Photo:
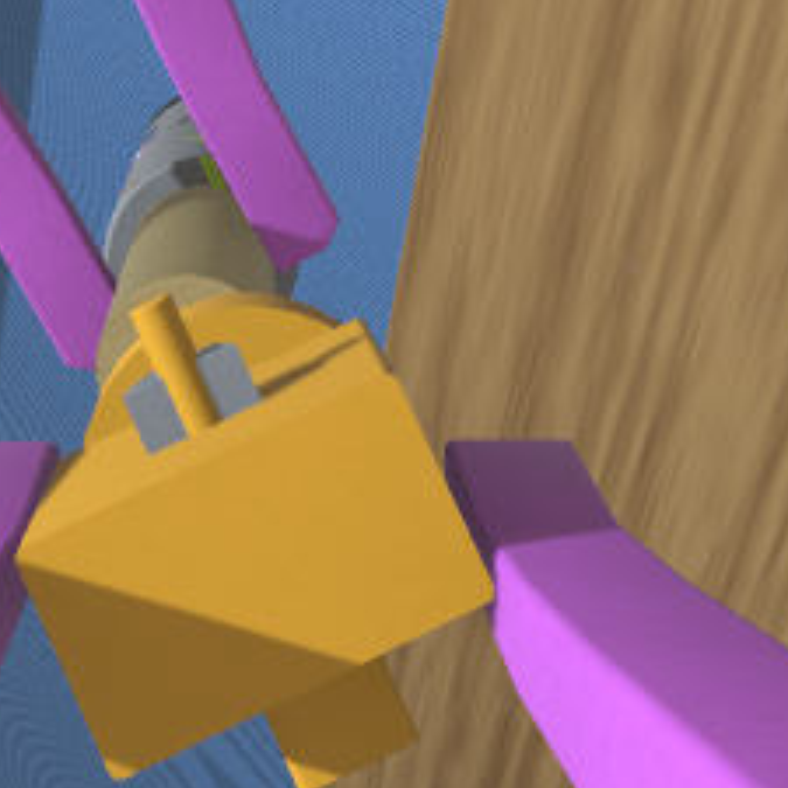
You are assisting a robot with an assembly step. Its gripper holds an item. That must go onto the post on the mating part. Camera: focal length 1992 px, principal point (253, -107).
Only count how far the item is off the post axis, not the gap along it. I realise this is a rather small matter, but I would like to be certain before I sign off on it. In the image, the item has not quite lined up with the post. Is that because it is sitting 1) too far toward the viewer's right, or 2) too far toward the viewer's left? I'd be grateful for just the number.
1
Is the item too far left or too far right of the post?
right
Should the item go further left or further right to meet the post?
left
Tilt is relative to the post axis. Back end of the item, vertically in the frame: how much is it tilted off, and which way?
6°, up
